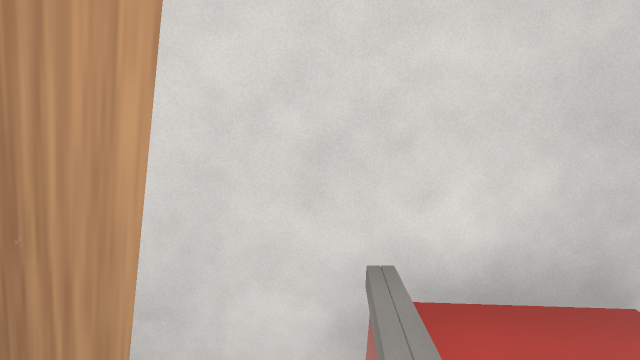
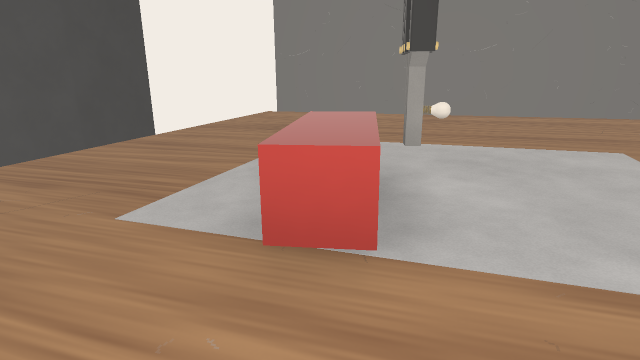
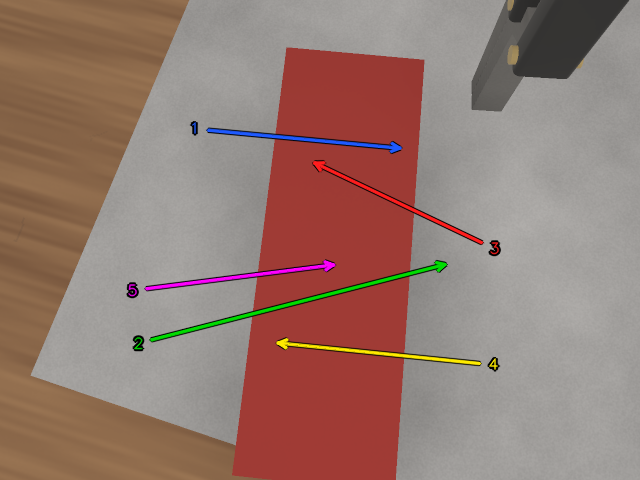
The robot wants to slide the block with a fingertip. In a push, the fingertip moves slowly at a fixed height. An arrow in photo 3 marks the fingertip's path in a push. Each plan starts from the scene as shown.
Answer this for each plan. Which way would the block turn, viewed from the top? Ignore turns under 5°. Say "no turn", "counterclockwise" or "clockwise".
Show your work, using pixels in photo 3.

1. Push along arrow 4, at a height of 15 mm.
Center of mass: (334, 265)
Path: (479, 363) to (278, 342)
Looking along the push, its line passes 25 mm left of the center of mass.
Pushing on the left turns it clockwise.
Answer: clockwise

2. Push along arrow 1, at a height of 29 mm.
Center of mass: (334, 265)
Path: (208, 130) to (399, 148)
Looking along the push, its line passes 37 mm left of the center of mass.
Pushing on the left turns it clockwise.
Answer: clockwise
